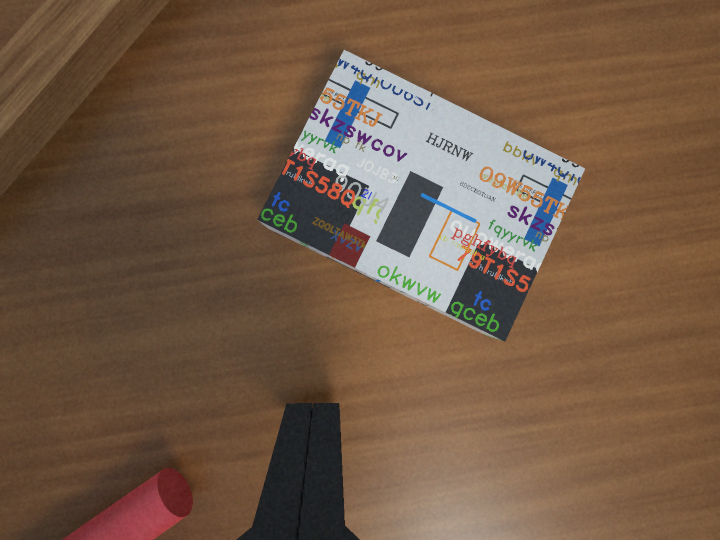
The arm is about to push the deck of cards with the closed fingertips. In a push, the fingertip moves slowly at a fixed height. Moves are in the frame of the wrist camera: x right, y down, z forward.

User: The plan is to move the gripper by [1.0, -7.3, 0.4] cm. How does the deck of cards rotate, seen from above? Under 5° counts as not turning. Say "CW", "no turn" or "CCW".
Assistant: CW

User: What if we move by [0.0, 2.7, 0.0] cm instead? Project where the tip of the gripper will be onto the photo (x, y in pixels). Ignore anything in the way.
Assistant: [313, 501]

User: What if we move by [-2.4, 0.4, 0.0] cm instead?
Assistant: [239, 430]
